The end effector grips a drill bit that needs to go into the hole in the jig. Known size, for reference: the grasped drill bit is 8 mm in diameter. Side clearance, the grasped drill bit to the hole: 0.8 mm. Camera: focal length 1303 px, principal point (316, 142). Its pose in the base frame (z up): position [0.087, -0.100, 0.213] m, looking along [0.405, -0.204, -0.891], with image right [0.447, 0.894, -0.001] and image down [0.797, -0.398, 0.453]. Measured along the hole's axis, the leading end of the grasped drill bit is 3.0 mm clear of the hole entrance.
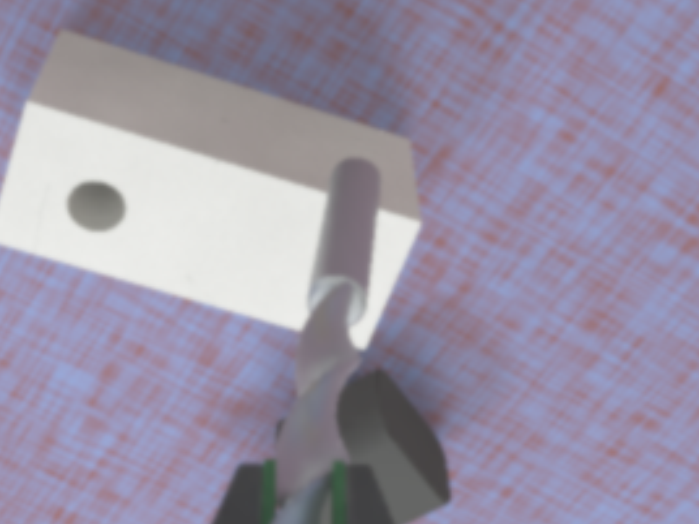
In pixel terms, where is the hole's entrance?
(96, 206)
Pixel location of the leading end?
(356, 178)
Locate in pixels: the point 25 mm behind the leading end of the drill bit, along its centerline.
(344, 252)
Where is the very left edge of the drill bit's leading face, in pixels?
(336, 175)
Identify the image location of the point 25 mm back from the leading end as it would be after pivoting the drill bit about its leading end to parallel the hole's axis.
(360, 264)
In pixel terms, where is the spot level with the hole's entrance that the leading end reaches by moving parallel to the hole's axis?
(355, 169)
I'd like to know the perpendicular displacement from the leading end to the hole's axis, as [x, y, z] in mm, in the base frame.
[-12.5, -40.4, 0.0]
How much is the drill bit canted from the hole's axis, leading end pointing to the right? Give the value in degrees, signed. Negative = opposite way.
6
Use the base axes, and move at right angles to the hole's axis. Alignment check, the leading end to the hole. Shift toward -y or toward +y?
-y
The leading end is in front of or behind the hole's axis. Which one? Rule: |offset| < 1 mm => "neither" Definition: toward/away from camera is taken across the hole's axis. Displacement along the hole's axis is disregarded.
In front
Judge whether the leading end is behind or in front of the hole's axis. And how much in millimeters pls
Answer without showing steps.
12.8 mm in front
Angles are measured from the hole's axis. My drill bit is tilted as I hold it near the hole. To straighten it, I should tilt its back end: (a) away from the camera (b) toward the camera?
a
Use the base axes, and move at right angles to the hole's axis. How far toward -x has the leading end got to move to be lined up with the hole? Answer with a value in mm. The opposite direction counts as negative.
12.5
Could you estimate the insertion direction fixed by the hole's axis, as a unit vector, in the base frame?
[0.00, 0.00, -1.00]
